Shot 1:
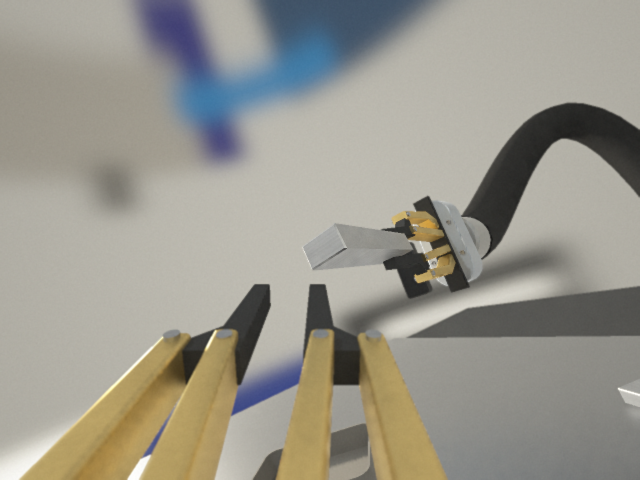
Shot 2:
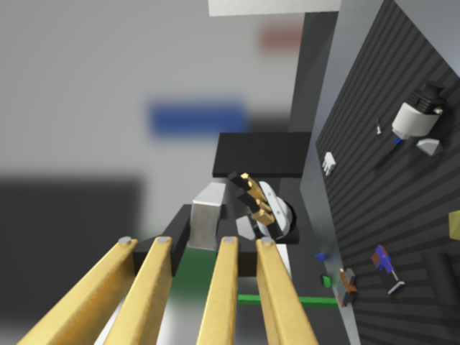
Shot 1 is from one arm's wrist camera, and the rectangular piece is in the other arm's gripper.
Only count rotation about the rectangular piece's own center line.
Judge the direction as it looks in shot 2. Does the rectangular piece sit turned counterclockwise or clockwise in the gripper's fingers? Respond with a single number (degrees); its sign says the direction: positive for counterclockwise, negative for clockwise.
-7
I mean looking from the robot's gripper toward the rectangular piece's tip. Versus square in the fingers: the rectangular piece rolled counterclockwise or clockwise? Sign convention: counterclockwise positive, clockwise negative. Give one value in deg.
-7
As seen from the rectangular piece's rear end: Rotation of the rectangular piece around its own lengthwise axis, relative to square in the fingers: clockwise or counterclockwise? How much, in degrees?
Clockwise, 7 deg
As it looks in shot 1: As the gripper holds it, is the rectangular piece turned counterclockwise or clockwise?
Counterclockwise
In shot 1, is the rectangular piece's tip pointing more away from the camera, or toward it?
Toward
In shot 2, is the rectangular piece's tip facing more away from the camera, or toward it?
Away
